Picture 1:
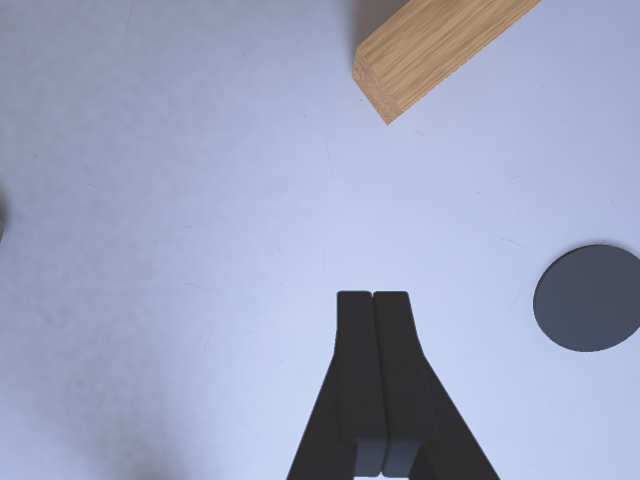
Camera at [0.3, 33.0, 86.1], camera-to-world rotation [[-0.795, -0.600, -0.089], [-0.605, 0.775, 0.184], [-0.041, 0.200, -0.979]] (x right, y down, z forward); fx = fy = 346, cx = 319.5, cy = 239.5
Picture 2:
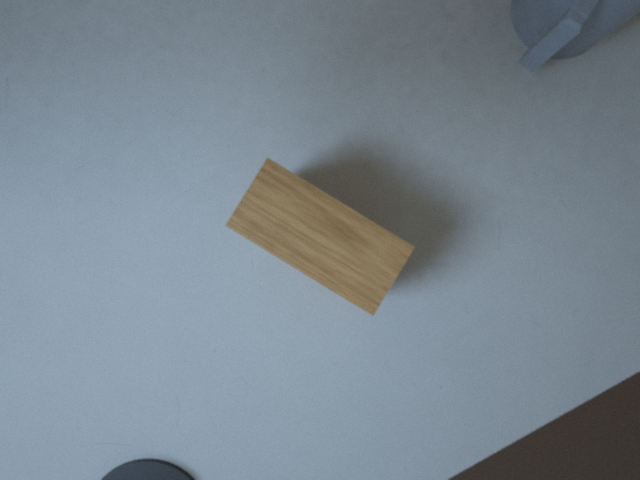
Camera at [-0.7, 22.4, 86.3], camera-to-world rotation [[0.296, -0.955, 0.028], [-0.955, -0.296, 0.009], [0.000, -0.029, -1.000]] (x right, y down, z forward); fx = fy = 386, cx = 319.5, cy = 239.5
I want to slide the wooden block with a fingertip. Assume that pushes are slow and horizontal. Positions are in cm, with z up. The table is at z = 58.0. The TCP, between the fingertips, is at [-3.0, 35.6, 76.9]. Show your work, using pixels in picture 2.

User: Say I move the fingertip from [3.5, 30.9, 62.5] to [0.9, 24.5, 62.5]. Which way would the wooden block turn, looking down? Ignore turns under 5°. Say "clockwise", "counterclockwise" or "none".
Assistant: Center of mass: [320, 238]
Path: [209, 145] to [295, 216]
Looking along the push, its line passes 0.1 cm left of the center of mass.
That leaves almost no lever to turn it.
Answer: none
